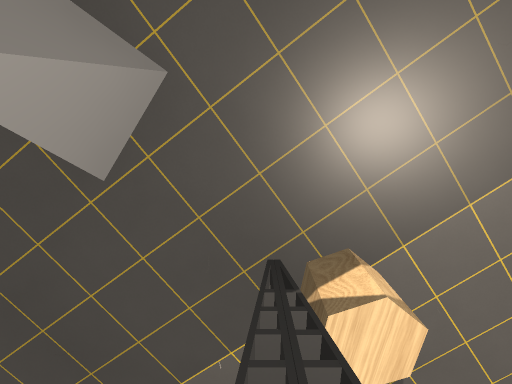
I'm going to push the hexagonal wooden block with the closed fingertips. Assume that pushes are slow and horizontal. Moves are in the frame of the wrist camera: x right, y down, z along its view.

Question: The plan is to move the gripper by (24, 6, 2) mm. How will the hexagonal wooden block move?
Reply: It slides, and turns clockwise by about 10° (seen from above).
